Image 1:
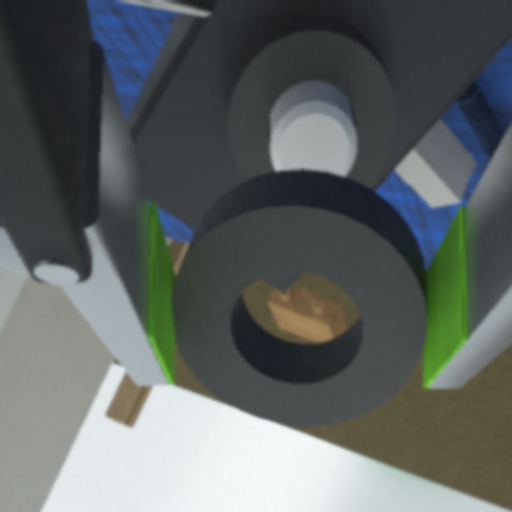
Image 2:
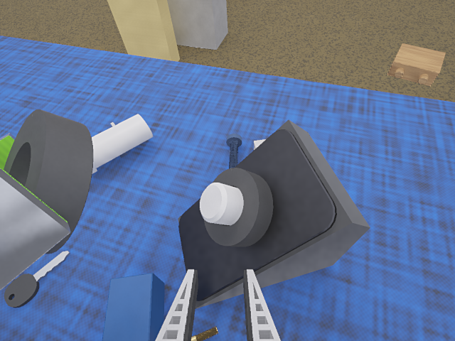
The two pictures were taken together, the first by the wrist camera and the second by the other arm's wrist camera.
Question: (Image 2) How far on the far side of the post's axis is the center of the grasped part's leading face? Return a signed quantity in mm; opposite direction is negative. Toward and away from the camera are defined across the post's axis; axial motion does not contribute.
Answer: -4.1
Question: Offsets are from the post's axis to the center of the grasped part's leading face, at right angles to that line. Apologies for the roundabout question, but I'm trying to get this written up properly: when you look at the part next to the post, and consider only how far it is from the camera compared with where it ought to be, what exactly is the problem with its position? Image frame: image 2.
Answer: It's too close to the camera
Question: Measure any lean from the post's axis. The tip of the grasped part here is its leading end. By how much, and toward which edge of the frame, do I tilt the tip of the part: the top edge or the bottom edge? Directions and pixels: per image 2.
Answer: 2° toward the bottom edge
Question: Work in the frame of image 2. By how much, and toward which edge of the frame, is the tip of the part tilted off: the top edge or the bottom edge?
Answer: 2° toward the top edge
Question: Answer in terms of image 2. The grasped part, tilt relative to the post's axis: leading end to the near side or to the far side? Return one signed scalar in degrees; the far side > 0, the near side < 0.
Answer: 8
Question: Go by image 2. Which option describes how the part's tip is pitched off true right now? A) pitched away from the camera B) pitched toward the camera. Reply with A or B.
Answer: A
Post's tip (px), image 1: (314, 152)
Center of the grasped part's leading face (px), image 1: (303, 291)
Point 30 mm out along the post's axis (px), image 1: (319, 209)
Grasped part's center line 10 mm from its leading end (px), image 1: (297, 323)
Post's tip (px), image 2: (210, 201)
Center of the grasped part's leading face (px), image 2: (61, 185)
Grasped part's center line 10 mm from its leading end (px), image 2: (26, 180)
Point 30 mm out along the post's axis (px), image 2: (161, 191)
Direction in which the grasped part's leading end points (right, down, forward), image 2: [0.62, 0.21, 0.76]
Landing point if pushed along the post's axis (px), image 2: (213, 212)
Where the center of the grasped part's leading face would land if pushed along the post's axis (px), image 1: (293, 135)
